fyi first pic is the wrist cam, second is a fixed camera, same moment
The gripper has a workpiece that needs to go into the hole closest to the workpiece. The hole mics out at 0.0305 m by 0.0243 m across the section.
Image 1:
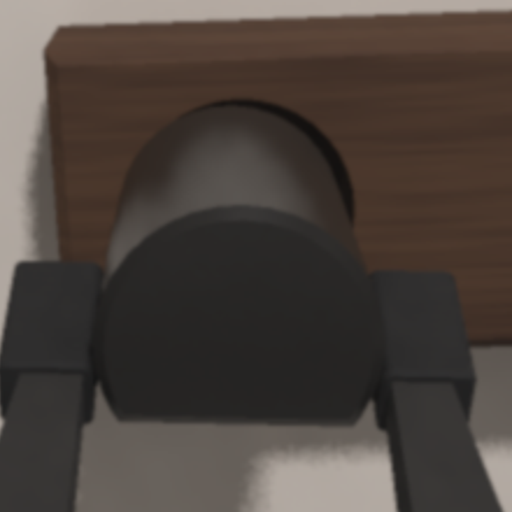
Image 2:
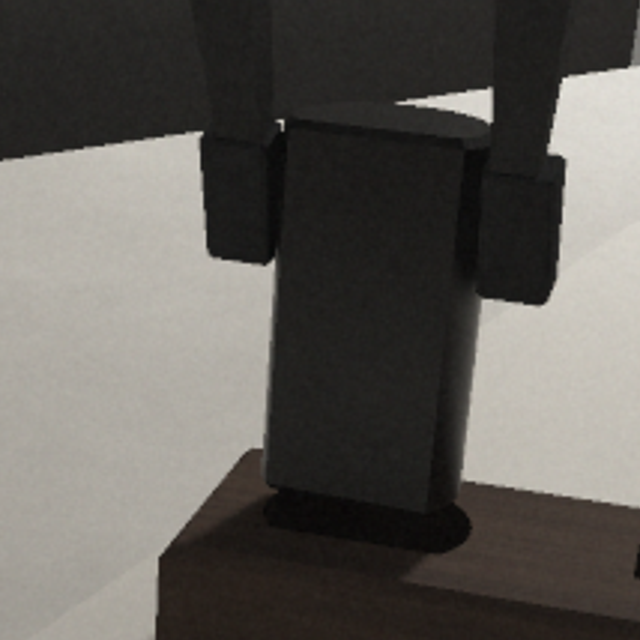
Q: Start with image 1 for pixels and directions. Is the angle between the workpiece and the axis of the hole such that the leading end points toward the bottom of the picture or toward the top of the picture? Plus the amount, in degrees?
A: 0°
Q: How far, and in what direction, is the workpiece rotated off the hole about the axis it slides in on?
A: 4 degrees clockwise
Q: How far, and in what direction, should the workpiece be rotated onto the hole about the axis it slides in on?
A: 4 degrees counterclockwise
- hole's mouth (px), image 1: [241, 212]
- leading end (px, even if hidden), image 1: [229, 214]
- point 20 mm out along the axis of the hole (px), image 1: [245, 254]
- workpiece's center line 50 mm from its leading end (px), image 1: [238, 342]
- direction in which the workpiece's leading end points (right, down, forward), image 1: [-0.04, -0.35, 0.94]
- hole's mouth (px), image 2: [367, 517]
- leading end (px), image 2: [360, 485]
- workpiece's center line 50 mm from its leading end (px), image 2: [390, 141]
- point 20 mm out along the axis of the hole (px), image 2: [379, 387]
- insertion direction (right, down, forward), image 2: [-0.05, 0.92, 0.39]
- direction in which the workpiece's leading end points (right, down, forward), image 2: [-0.05, 0.92, 0.39]
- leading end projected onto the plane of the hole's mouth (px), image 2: [357, 513]
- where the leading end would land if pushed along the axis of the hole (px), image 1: [228, 206]
